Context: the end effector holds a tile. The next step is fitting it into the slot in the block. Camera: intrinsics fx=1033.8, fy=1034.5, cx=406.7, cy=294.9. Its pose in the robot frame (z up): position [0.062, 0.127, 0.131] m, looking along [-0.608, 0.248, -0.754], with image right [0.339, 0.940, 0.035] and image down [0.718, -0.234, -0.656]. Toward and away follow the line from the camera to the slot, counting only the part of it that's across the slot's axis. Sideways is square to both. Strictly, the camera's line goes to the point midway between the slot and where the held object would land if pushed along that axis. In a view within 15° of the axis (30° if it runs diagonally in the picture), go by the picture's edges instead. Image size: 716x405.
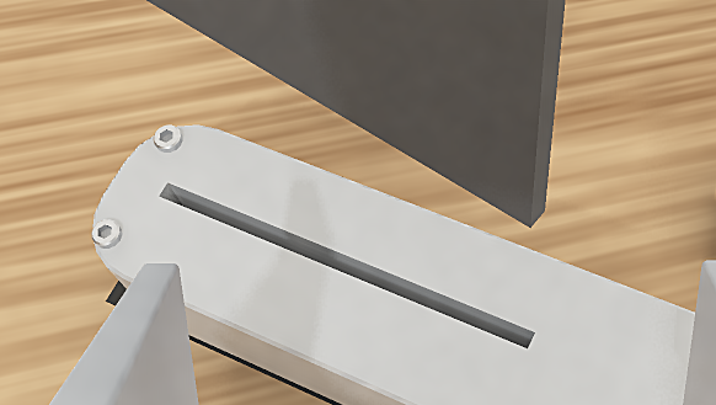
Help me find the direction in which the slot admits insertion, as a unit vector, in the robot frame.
[-0.23, 0.25, -0.94]
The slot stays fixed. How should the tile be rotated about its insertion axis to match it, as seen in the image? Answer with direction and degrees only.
counterclockwise 11 degrees
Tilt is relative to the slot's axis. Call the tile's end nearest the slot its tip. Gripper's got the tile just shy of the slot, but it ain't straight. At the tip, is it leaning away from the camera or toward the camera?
Toward
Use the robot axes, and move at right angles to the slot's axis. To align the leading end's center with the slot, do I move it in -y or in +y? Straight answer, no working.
-y
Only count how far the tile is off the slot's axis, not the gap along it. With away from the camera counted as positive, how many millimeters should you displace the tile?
3.3 mm
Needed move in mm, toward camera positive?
-3.3 mm
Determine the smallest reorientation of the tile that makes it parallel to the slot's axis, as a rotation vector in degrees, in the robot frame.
[5, 5, 0]
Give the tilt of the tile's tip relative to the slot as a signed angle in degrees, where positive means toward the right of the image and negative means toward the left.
-5°
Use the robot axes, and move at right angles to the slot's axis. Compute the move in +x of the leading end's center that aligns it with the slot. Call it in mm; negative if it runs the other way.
-3.3
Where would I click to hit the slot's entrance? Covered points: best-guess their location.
[336, 260]
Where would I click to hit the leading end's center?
[289, 74]
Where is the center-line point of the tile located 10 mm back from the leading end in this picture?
[273, 8]
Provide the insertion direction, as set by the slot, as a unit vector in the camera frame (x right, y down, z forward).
[0.12, 0.39, 0.91]
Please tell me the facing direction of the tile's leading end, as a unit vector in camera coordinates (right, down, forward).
[0.06, 0.49, 0.87]
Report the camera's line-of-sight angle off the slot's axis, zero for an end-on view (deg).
27
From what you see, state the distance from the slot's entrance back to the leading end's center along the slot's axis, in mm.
52.4
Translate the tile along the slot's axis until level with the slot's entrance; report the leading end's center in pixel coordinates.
[364, 270]
